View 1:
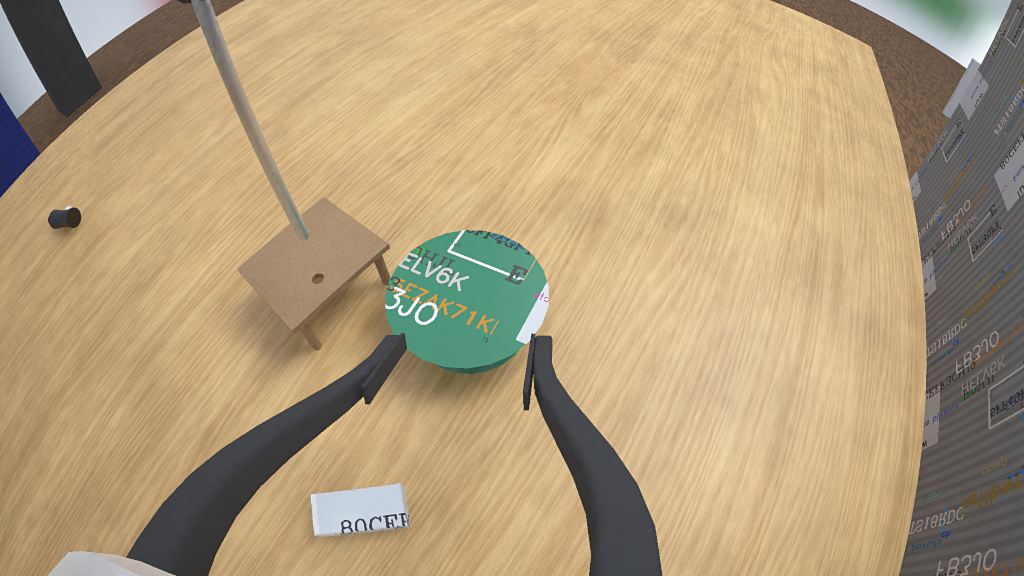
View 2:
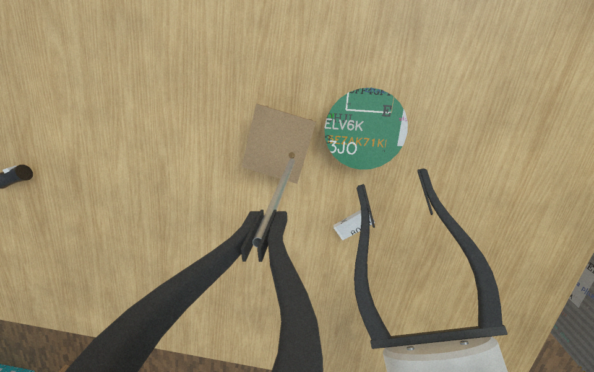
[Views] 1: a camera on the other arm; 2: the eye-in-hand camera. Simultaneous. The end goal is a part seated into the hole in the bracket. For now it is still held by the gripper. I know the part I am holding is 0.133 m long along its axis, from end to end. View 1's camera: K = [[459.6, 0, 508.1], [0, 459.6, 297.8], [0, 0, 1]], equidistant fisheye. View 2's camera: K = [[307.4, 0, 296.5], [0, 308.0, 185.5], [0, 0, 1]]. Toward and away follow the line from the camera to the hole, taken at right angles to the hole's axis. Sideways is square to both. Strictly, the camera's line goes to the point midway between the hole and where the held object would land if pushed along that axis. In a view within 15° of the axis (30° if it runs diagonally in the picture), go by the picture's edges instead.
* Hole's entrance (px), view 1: (317, 278)
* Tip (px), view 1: (304, 236)
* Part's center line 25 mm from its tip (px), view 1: (282, 194)
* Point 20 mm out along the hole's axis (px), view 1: (302, 252)
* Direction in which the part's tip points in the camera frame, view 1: [0.01, 0.54, 0.84]
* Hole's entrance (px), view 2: (291, 155)
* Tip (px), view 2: (291, 161)
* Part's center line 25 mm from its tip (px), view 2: (288, 170)
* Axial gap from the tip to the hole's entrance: 29.7 mm
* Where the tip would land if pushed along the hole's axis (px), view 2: (295, 152)
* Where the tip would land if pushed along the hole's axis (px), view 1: (326, 277)
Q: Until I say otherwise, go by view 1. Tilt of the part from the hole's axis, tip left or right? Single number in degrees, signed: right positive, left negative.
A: 0
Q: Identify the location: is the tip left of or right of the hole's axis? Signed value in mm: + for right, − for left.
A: 3.8
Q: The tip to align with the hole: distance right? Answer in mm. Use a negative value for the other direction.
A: -3.8
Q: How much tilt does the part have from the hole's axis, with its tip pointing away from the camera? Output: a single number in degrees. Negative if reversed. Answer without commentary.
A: 0
